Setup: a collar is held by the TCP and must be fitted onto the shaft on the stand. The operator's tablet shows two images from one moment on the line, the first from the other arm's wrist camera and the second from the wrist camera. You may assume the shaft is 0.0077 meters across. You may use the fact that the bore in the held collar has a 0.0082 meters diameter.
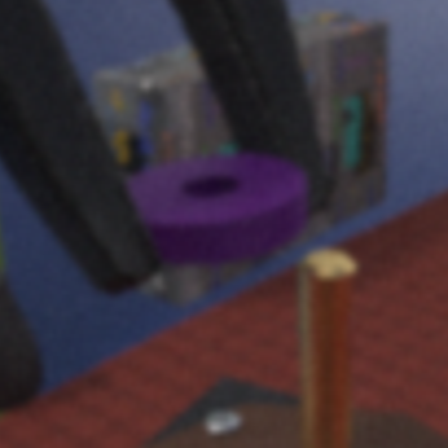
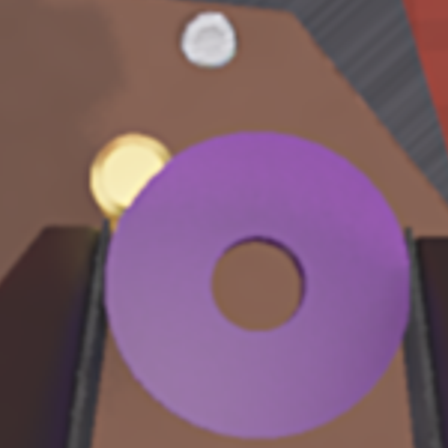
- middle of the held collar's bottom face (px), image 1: [214, 226]
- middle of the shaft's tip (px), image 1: [326, 259]
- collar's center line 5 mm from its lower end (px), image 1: [211, 193]
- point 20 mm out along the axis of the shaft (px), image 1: [326, 124]
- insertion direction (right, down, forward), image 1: [0.01, 0.83, 0.55]
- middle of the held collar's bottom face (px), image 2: [254, 288]
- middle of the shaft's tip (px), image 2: [133, 175]
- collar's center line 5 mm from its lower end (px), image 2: [257, 285]
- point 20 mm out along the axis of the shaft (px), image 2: [121, 138]
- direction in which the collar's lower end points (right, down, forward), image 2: [-0.03, 0.09, 1.00]
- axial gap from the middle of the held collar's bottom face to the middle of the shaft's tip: 5 mm
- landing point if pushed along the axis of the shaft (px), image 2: [253, 294]
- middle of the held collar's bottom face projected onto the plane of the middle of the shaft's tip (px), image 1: [216, 261]
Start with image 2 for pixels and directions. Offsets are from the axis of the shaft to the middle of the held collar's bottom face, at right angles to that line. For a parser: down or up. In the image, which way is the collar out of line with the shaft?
down
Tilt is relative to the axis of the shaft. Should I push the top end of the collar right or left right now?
Left
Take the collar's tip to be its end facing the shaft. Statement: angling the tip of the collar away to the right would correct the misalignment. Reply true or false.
true
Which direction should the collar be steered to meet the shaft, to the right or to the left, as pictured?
It should be steered to the left.
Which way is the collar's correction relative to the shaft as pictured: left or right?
Left
